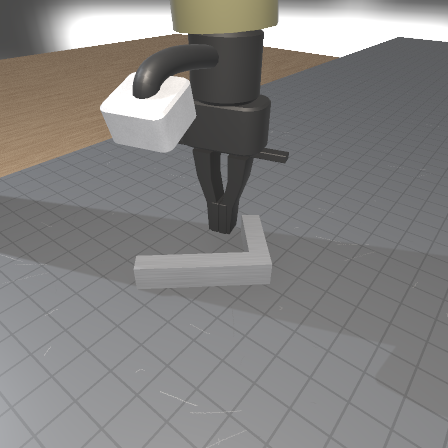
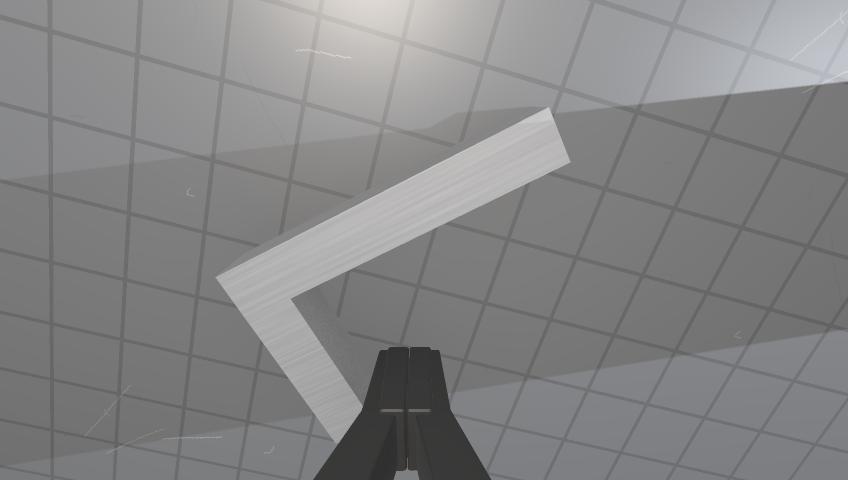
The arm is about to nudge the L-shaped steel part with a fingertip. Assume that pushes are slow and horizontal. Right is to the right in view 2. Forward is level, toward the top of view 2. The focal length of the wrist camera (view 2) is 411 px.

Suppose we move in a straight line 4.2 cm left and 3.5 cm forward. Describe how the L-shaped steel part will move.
It slides, and turns clockwise by about 25° (seen from above).

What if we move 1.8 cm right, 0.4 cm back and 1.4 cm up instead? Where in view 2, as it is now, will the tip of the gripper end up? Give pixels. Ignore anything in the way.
[466, 411]

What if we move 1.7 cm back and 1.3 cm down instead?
[411, 390]
